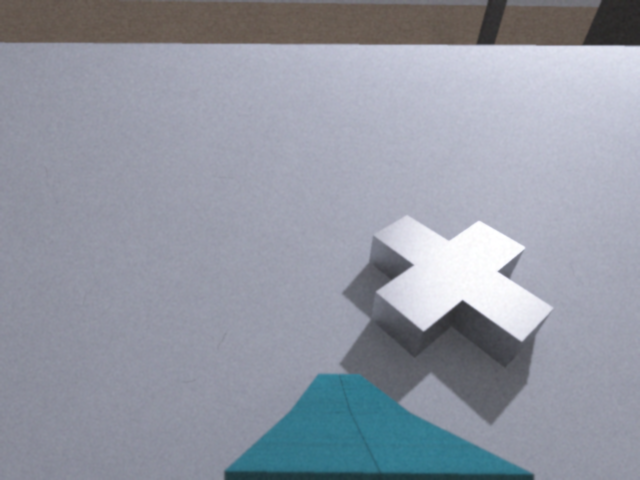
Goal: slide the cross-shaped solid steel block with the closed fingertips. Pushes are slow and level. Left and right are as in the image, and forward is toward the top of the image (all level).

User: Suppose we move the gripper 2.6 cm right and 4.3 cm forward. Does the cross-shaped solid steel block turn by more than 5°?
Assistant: Yes

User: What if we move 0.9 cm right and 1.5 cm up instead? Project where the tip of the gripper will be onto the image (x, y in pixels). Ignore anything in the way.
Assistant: [368, 363]

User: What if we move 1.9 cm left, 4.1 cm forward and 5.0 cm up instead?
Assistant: [288, 201]

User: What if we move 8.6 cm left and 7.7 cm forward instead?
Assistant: [159, 237]

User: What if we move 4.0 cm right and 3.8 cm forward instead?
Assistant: [427, 304]
